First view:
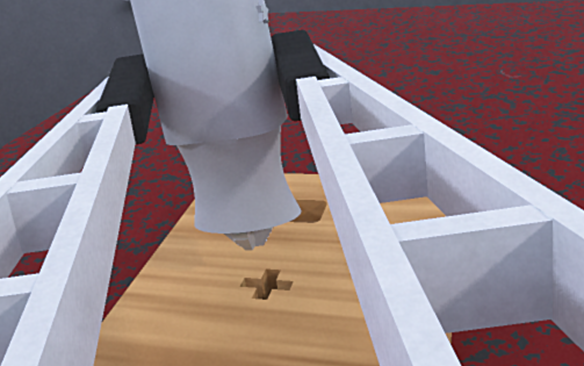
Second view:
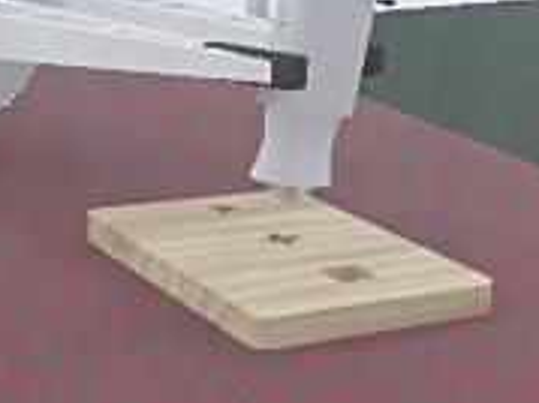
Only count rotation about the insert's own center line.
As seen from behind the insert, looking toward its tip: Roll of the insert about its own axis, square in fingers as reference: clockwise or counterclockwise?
clockwise
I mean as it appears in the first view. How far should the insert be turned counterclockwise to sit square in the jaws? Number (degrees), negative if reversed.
20.3
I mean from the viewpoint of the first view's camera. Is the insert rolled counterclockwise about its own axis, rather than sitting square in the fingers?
no
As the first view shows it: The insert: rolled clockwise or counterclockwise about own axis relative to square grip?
clockwise
